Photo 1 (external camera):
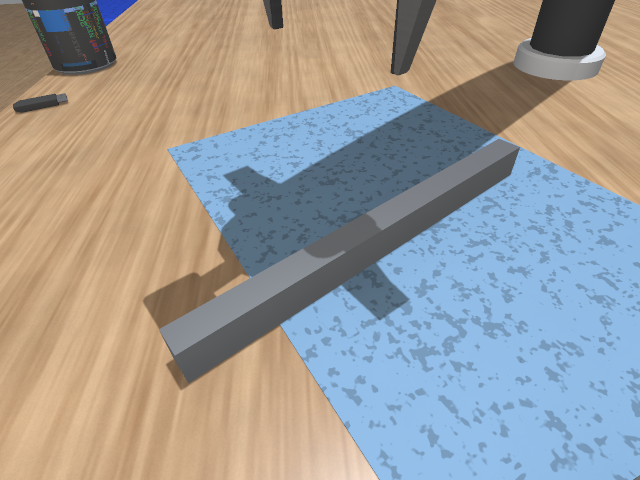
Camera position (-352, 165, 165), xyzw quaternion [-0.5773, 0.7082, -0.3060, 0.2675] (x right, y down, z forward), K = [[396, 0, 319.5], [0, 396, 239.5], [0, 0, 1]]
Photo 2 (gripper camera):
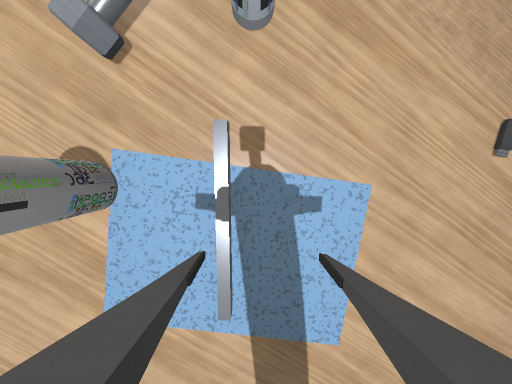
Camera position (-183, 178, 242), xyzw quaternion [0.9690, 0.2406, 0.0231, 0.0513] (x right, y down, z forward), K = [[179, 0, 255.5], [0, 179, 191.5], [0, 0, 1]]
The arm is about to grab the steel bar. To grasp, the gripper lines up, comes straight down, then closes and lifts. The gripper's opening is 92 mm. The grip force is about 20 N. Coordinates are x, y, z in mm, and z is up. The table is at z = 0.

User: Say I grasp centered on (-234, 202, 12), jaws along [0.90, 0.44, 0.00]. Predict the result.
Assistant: It swings in the fingers, since they grip too far from its center of mass.
